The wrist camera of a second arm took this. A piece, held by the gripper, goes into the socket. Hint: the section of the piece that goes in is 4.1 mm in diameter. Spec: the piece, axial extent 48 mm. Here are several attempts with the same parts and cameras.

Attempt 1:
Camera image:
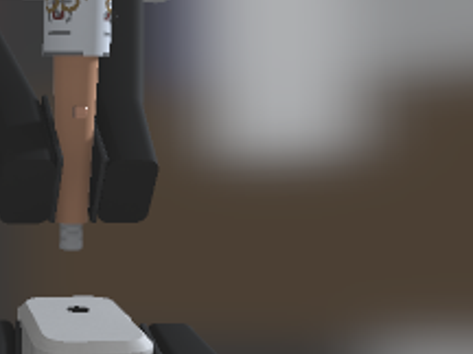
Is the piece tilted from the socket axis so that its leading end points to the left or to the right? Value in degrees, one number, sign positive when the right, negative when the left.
0

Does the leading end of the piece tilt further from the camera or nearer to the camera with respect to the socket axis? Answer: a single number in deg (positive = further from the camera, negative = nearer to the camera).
1

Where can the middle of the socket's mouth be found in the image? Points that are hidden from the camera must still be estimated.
[78, 309]

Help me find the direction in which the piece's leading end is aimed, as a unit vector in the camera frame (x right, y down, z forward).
[-0.02, 0.98, 0.19]

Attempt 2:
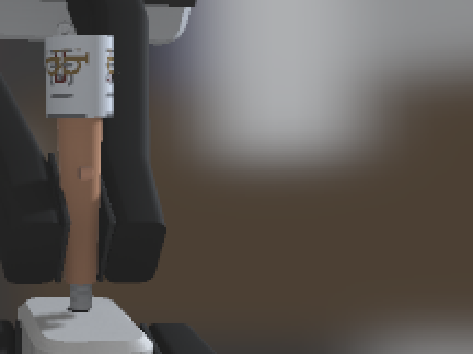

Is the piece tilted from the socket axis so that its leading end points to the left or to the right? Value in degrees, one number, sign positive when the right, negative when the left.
3

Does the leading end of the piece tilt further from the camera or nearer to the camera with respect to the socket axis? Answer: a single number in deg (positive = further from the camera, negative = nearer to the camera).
-1

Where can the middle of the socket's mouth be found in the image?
[78, 309]

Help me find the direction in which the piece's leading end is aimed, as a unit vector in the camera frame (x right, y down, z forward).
[0.02, 0.99, 0.16]

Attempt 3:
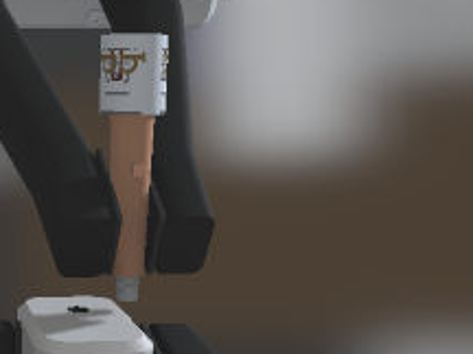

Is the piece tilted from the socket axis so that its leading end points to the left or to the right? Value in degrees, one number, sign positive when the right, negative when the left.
1

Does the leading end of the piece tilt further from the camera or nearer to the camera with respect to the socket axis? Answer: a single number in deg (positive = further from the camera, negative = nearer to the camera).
1

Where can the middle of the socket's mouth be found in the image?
[78, 309]

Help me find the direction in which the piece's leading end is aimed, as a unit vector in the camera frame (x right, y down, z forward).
[0.00, 0.98, 0.20]

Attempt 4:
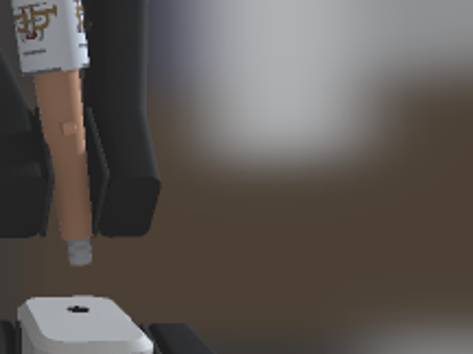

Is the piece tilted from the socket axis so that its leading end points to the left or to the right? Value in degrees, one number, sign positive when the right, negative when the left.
9

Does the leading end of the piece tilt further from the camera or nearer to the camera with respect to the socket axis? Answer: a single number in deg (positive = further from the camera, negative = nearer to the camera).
3

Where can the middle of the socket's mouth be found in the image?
[78, 309]

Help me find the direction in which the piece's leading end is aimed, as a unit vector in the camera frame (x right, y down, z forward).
[0.14, 0.97, 0.21]

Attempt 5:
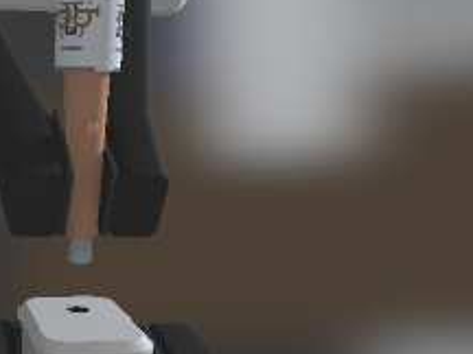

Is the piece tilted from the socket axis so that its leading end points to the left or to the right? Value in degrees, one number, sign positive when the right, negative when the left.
0

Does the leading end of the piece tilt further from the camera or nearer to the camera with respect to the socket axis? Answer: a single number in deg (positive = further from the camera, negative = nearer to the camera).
0

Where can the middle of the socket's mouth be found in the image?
[78, 309]

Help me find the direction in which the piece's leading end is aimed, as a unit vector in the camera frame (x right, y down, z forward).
[-0.03, 0.98, 0.18]

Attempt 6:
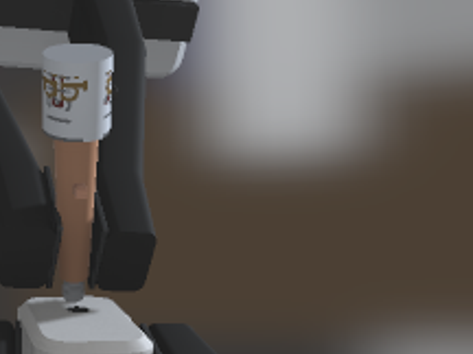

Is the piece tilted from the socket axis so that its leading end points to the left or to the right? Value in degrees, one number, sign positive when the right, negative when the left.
1

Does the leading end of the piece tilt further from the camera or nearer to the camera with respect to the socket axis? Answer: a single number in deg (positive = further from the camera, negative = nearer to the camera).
18

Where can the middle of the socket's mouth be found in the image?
[78, 309]

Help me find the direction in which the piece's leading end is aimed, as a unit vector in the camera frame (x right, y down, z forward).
[0.01, 0.88, 0.48]

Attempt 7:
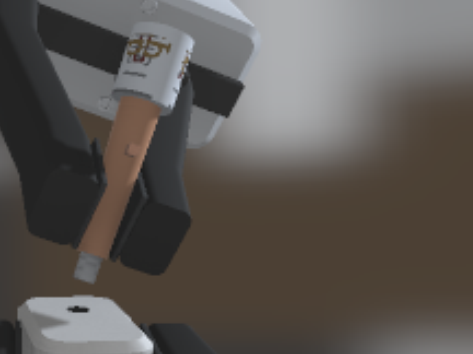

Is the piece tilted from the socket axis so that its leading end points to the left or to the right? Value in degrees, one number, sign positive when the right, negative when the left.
-16

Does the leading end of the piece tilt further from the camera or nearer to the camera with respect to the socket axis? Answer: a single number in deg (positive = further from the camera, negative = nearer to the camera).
-14

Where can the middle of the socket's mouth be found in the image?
[78, 309]

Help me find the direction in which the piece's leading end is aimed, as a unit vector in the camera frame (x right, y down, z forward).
[-0.31, 0.95, -0.05]

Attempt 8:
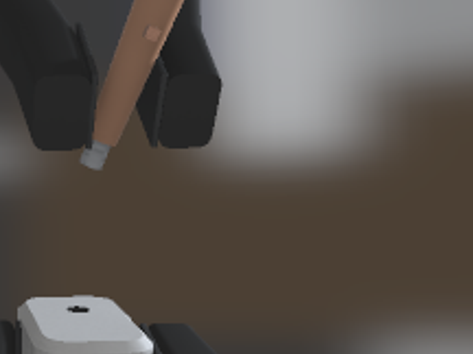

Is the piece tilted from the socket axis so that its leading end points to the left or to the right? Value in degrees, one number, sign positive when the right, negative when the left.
-20

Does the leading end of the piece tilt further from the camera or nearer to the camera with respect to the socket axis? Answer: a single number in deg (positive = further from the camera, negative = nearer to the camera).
7

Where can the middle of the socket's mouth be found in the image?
[78, 309]

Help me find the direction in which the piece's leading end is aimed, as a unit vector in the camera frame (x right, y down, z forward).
[-0.35, 0.89, 0.30]
